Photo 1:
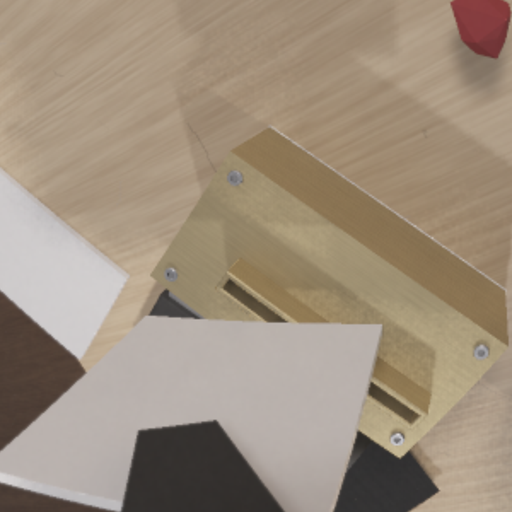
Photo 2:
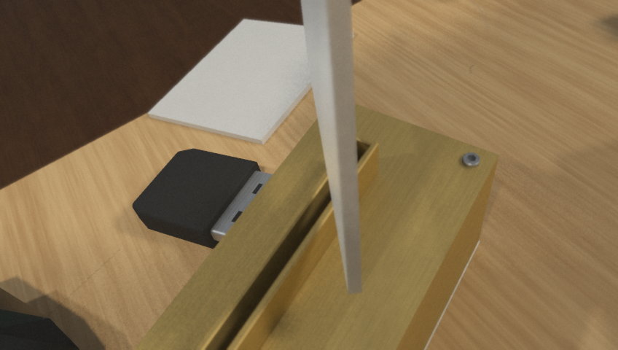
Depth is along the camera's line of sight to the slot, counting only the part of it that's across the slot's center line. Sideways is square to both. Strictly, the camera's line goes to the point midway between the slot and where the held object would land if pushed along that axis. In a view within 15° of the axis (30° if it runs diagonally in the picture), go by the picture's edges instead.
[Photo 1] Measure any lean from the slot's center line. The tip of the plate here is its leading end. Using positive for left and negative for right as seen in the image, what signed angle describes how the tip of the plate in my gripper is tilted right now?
2°

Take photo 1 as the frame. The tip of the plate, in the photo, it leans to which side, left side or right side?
left

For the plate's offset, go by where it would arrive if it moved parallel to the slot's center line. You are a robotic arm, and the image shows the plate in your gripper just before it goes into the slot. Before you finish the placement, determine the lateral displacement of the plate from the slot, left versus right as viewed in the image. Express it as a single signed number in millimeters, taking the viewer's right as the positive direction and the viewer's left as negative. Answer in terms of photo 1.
-18.5 mm

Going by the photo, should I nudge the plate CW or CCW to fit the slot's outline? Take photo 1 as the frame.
Nudge it 37° CW.

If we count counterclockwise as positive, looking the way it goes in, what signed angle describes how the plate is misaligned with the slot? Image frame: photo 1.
37°

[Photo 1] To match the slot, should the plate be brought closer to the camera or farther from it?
Farther

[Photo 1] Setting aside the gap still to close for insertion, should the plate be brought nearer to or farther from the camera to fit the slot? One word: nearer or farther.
farther
